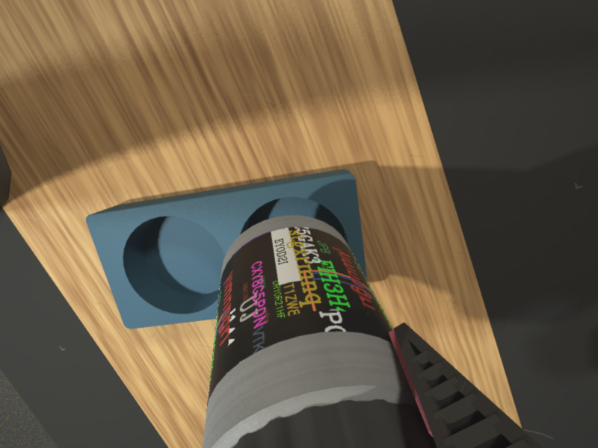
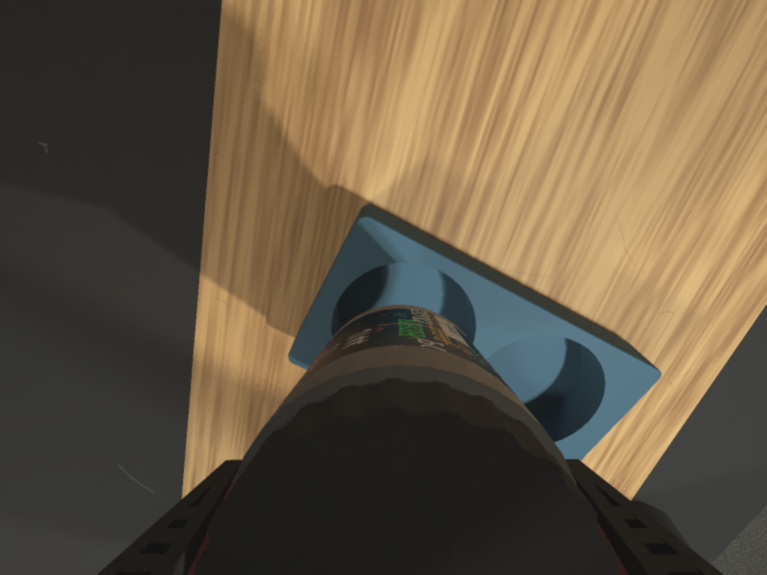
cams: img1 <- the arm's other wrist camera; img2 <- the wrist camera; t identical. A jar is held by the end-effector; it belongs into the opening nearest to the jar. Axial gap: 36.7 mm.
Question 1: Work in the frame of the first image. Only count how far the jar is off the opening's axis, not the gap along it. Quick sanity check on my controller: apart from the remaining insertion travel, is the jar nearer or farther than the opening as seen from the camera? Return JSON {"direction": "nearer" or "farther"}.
{"direction": "nearer"}
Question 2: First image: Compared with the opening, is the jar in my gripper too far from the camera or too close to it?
It's too close to the camera.
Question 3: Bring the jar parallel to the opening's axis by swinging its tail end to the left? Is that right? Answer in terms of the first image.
Yes
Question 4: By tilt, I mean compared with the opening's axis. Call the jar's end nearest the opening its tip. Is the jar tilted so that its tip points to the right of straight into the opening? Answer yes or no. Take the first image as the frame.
no
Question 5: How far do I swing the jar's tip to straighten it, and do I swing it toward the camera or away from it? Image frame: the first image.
11°, away from the camera
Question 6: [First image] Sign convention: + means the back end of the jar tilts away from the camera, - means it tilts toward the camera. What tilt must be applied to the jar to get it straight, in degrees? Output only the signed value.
-11
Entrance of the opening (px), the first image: [293, 251]
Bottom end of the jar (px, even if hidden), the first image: [288, 270]
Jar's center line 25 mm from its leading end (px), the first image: [295, 307]
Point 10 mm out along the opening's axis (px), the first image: [291, 257]
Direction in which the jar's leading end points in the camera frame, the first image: [-0.15, -0.48, 0.86]
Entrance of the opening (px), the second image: [403, 331]
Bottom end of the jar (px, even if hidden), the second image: [399, 385]
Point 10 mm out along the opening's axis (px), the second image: [404, 342]
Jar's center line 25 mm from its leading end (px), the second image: [400, 412]
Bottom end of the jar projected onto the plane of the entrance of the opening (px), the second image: [397, 337]
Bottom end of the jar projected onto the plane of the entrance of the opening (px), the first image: [293, 244]
